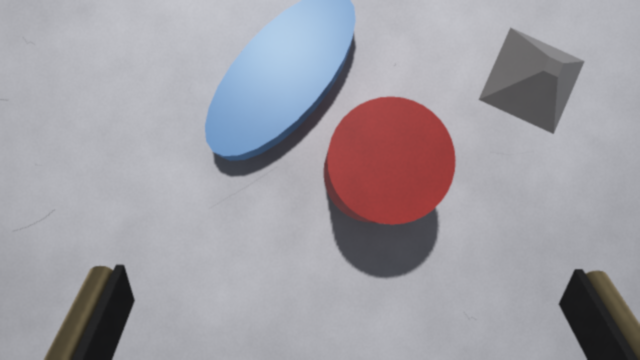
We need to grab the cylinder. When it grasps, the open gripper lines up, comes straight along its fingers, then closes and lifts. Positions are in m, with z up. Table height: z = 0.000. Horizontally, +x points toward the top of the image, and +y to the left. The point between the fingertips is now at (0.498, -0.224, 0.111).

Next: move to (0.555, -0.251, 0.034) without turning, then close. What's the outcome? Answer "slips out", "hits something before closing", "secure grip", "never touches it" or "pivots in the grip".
secure grip

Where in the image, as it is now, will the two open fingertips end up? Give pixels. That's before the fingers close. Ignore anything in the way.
(271, 115) and (527, 119)

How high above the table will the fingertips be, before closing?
0.034 m
